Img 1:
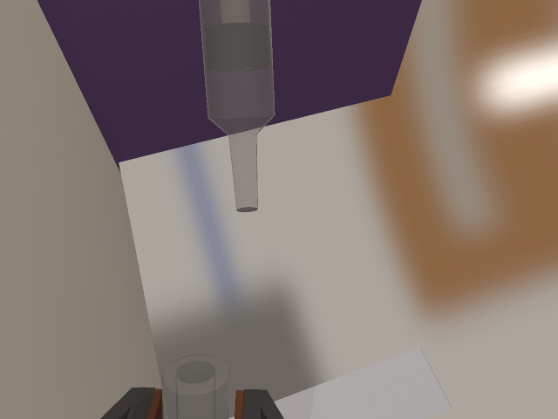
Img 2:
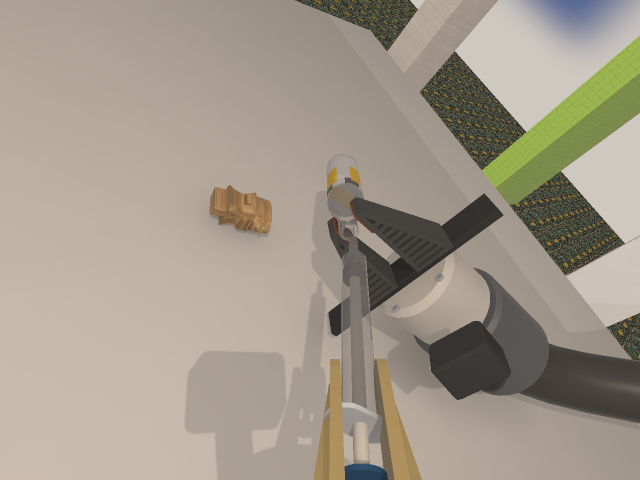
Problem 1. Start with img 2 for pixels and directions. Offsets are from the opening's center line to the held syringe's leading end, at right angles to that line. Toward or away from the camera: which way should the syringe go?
Away from the camera
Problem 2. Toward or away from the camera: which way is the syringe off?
Toward the camera
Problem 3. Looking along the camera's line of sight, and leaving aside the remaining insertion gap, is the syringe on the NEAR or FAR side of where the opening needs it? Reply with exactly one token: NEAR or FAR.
NEAR
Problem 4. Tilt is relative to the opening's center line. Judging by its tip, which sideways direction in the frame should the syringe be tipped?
Left
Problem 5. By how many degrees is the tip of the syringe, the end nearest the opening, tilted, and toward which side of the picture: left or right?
3° to the right
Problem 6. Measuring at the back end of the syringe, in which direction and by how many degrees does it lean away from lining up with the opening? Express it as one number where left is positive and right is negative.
+3°
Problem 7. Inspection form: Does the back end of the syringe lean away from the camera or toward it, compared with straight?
The back end leans 4° away from the camera.
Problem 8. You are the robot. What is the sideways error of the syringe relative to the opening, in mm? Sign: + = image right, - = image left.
+1.9 mm
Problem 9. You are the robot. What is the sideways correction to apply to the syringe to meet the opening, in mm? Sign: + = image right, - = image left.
-1.9 mm
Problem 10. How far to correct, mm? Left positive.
1.9 mm
